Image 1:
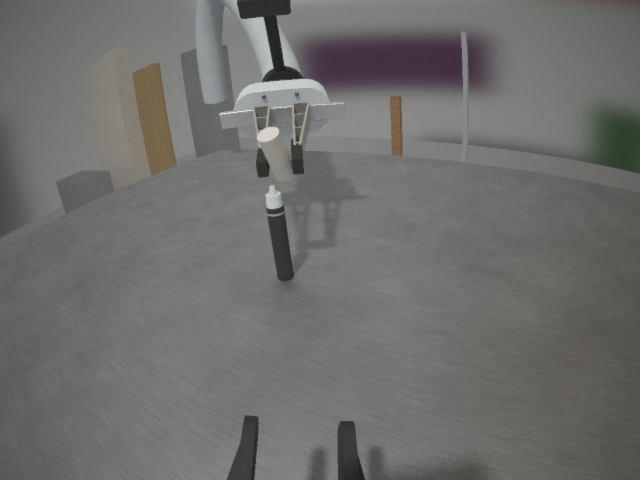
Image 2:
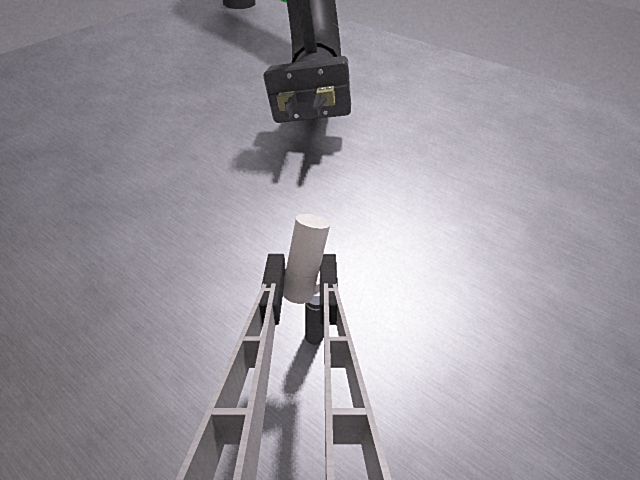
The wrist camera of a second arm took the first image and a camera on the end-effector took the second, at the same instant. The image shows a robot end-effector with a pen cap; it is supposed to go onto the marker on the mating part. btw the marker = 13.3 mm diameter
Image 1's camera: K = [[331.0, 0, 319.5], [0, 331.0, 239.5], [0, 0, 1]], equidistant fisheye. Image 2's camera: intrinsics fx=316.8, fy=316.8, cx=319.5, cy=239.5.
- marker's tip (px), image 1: (271, 186)
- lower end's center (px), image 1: (285, 174)
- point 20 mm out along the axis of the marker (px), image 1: (268, 161)
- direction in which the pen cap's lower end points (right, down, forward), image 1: [0.22, 0.54, 0.81]
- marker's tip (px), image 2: (317, 281)
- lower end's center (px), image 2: (297, 294)
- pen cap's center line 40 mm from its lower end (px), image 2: (312, 225)
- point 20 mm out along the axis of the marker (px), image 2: (318, 261)
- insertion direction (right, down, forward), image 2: [-0.03, 0.60, 0.80]
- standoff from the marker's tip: 5.3 mm
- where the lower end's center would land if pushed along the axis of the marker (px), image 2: (297, 299)
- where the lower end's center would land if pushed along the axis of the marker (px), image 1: (285, 180)
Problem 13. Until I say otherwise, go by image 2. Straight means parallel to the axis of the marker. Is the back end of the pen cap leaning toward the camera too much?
No
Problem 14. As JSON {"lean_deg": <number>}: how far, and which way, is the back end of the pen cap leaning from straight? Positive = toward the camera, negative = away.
{"lean_deg": -28.1}
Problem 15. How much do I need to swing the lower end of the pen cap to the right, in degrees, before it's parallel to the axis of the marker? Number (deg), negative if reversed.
10.9
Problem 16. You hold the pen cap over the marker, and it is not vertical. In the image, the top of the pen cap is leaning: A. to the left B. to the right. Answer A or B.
B
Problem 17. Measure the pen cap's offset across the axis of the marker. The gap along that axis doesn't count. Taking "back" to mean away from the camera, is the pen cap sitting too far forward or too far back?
too far forward
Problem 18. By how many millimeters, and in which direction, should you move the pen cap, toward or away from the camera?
11.0 mm away from the camera
